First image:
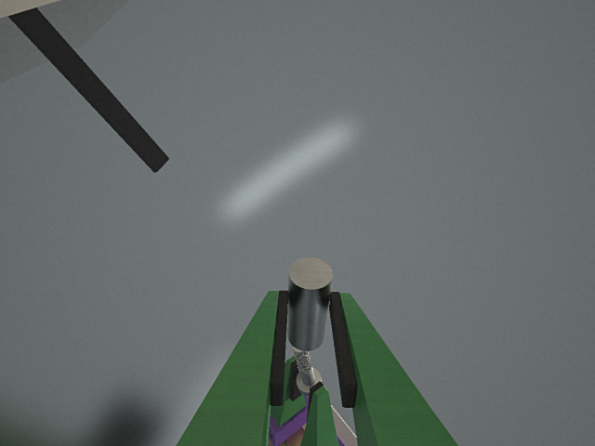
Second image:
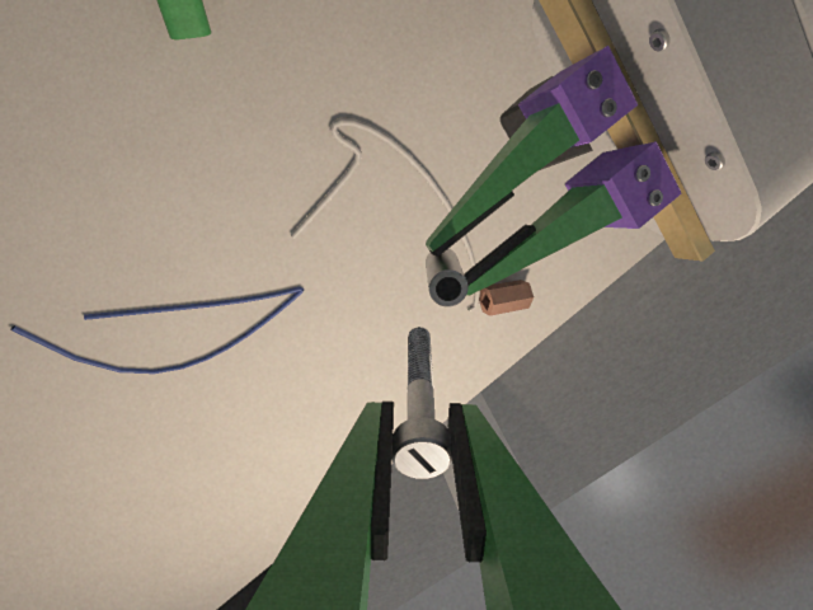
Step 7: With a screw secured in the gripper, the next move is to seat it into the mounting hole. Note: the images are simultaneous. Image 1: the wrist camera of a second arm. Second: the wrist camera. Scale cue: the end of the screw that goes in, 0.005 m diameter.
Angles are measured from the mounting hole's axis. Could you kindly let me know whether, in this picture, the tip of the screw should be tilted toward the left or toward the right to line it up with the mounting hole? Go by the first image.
The tip should be tilted toward the right.

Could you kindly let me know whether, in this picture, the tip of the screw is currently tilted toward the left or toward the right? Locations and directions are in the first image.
The tip is tilted toward the left.

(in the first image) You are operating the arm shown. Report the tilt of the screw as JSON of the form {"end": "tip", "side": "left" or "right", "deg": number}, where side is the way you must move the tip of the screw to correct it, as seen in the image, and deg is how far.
{"end": "tip", "side": "right", "deg": 8.3}

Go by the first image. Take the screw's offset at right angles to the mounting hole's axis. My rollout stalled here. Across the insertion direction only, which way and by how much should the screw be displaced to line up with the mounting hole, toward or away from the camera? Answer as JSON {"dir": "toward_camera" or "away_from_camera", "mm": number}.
{"dir": "toward_camera", "mm": 9}

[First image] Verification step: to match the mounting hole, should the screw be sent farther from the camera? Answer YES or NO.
NO

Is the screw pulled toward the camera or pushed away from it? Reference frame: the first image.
pushed

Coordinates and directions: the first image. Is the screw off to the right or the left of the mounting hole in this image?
The left

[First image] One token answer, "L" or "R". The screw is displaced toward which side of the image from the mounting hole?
L

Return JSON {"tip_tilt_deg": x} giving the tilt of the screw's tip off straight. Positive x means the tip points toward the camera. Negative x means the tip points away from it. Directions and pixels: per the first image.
{"tip_tilt_deg": 7.5}

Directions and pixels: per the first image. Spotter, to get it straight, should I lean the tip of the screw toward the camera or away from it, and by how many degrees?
Away from the camera, 7.5°
